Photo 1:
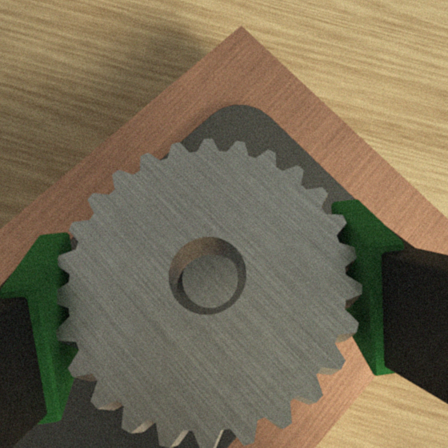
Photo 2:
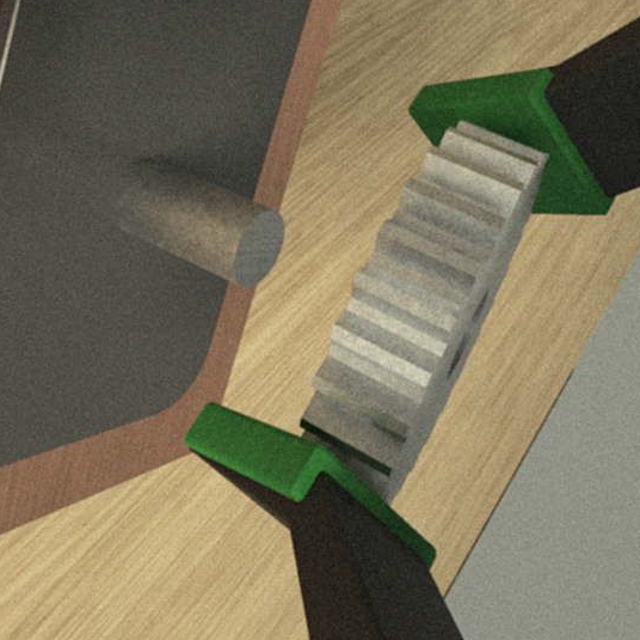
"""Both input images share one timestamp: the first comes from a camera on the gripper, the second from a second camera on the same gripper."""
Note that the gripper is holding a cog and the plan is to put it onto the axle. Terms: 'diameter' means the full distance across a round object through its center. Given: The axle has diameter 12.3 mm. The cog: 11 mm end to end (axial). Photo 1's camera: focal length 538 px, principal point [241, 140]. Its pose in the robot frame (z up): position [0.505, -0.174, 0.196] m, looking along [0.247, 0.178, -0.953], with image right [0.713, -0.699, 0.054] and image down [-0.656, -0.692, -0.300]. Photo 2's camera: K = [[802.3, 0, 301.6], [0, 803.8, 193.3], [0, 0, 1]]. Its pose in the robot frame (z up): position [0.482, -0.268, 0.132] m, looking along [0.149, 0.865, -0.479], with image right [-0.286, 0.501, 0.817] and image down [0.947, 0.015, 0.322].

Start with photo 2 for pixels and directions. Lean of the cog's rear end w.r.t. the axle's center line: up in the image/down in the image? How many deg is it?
2 degrees down
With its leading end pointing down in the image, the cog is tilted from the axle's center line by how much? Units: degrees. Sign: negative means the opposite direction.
-2
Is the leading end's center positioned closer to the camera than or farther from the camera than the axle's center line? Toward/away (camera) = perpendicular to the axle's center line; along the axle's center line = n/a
closer
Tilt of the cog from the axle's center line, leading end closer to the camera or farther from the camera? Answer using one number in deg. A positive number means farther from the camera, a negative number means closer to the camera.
-10
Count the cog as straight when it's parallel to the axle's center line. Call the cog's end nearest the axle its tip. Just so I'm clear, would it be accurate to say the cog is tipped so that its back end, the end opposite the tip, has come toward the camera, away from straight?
No
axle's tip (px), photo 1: [210, 278]
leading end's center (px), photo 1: [211, 289]
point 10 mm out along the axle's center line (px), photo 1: [210, 275]
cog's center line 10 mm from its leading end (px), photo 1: [207, 275]
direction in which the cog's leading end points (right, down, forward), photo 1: [0.01, 0.46, 0.89]
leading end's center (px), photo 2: [390, 297]
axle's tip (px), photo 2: [260, 248]
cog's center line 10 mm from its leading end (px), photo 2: [461, 331]
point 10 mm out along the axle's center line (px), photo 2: [316, 274]
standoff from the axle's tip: 22.6 mm
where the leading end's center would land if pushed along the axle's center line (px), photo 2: [254, 237]
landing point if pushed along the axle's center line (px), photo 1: [211, 292]
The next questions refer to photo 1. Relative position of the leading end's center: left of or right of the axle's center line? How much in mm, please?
0.3 mm right
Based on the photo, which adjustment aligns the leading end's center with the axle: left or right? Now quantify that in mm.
0.3 mm left
